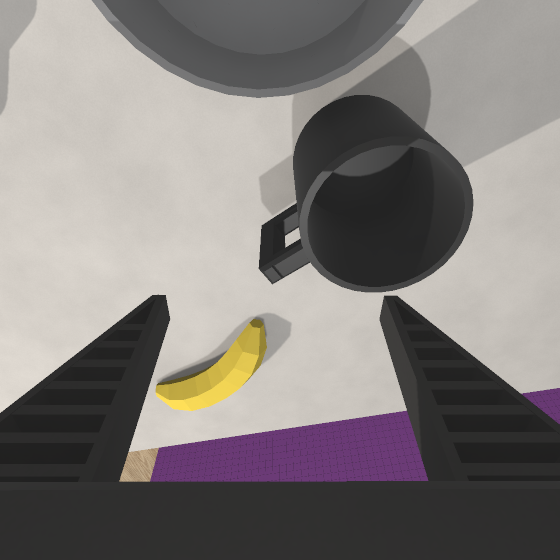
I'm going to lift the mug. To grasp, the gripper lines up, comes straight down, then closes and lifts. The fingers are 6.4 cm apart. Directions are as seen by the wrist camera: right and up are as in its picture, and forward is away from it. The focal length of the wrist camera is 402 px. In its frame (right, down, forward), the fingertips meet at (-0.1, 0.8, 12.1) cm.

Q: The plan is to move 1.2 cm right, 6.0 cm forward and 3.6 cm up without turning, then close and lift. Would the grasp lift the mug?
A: Yes.

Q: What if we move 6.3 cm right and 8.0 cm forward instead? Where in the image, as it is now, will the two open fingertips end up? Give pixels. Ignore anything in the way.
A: (338, 296) and (466, 296)
